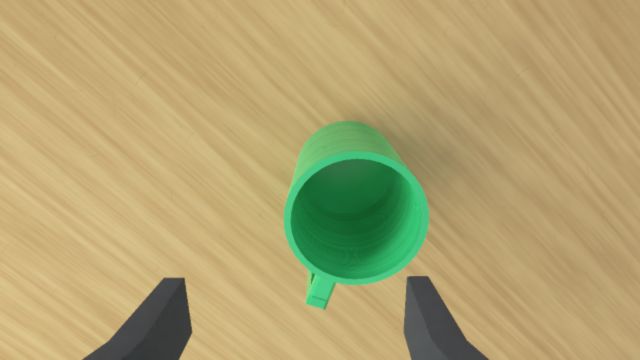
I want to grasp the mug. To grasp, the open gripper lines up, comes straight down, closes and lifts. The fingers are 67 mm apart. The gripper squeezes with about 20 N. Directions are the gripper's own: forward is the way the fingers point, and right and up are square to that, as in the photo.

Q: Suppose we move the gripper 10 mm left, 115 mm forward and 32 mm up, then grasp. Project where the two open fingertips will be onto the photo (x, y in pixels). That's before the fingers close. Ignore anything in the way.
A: [234, 134] and [350, 133]

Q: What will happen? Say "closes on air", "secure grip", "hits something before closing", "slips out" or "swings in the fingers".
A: hits something before closing

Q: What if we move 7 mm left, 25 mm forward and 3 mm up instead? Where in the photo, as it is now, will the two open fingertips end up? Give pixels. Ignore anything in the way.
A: [193, 255] and [373, 254]
